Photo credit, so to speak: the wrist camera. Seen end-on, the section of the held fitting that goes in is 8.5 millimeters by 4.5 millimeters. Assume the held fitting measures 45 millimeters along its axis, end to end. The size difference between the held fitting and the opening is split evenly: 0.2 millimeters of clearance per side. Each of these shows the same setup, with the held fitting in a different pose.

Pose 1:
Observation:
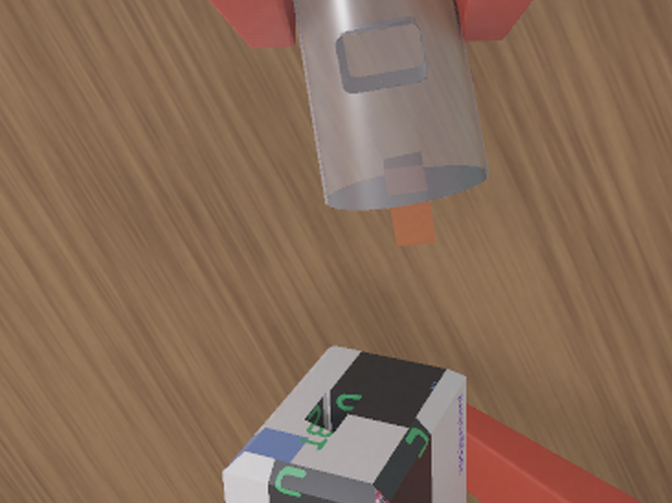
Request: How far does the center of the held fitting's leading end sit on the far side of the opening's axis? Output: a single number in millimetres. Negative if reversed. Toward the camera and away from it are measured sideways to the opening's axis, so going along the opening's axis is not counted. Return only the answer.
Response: -5.4
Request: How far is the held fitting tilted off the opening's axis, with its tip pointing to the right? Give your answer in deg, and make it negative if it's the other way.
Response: 8.0
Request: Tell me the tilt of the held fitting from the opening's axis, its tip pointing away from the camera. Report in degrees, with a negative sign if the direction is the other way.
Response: -12.0
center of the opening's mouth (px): (332, 409)
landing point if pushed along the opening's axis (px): (420, 430)
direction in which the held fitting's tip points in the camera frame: [0.17, 0.97, 0.15]

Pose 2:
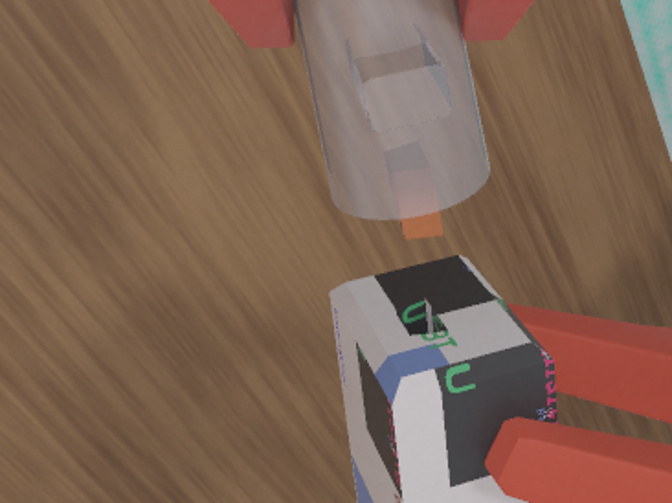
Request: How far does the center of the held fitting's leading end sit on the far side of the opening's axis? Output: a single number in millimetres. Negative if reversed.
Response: -4.3
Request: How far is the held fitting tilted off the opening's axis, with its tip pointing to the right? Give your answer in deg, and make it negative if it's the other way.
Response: 5.1
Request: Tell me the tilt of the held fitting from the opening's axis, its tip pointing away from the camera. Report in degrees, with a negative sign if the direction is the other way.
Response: 0.9
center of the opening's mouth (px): (419, 318)
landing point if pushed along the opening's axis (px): (429, 335)
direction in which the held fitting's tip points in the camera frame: [0.18, 0.91, 0.38]

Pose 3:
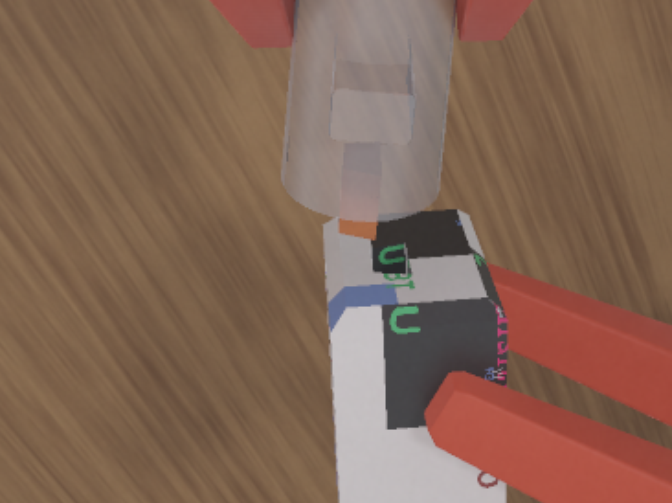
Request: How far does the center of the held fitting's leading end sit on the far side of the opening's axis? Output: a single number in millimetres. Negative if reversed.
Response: -3.7
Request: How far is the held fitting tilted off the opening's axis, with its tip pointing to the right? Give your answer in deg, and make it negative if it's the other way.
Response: -6.5
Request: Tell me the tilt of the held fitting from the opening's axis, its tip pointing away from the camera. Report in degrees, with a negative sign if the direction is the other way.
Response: 6.6
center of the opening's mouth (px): (390, 259)
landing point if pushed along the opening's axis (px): (359, 274)
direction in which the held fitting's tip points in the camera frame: [-0.10, 0.89, 0.45]
